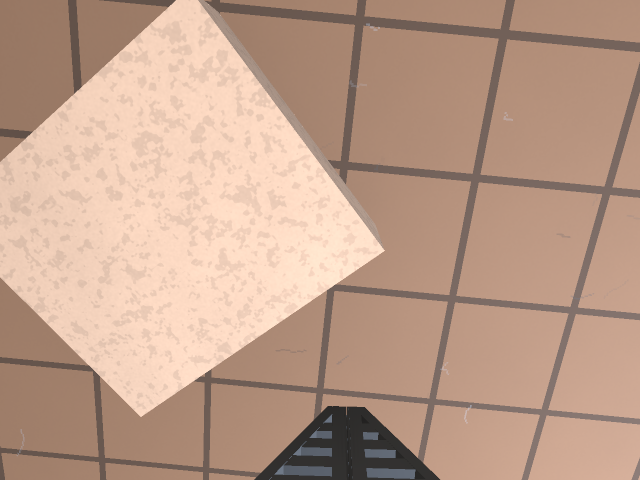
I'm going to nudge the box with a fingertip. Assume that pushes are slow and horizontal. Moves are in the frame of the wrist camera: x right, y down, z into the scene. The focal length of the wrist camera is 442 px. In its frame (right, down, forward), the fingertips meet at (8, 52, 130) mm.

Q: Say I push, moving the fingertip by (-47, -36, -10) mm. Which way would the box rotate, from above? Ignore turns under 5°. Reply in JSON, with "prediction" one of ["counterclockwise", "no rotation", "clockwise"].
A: {"prediction": "clockwise"}
